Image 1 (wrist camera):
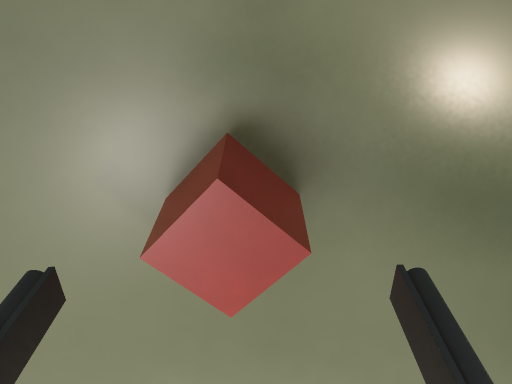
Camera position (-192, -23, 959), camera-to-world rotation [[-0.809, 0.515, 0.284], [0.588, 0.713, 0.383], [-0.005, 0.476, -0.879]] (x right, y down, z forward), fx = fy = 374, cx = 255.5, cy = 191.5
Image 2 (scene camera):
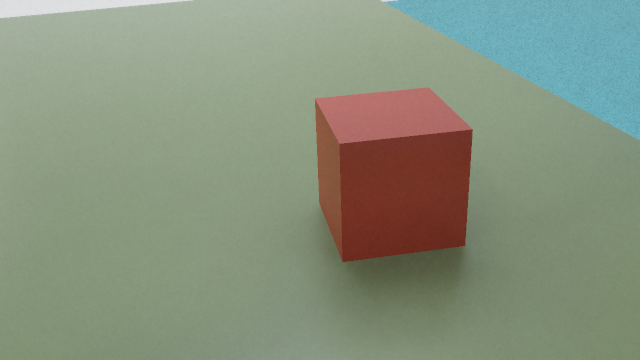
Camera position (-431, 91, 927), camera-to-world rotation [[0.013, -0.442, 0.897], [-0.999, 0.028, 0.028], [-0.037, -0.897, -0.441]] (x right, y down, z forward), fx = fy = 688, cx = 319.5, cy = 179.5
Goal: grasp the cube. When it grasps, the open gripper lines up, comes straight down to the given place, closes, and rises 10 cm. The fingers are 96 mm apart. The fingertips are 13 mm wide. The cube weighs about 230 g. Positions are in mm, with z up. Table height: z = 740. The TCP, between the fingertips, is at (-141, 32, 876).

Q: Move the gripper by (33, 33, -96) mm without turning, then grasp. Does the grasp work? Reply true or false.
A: true

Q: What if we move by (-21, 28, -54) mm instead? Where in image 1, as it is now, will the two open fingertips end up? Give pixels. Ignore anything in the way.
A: (202, 213) and (426, 211)

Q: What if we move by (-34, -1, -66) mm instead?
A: (185, 136) and (414, 134)

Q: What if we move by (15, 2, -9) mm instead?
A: (49, 288) and (344, 286)

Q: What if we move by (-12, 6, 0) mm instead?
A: (107, 277) and (442, 275)

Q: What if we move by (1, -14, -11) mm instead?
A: (40, 230) and (357, 227)

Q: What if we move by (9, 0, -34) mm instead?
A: (87, 231) and (341, 229)
